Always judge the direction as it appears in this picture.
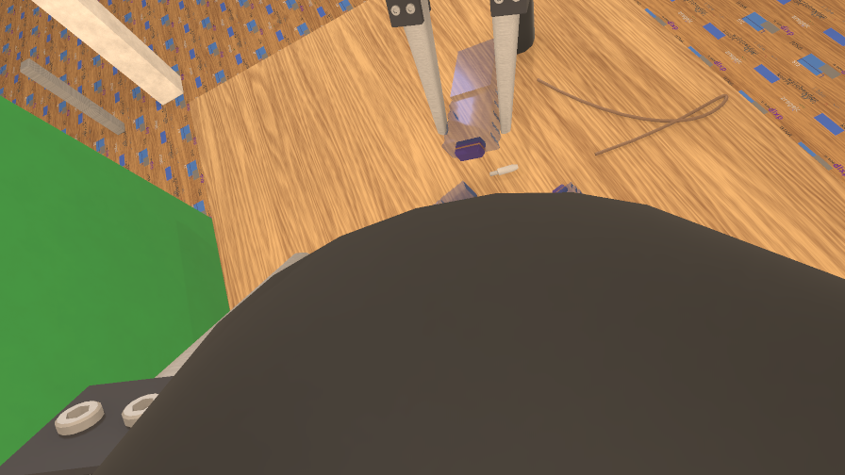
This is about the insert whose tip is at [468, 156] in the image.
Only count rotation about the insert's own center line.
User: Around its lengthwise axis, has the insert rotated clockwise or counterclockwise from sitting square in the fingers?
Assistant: Counterclockwise
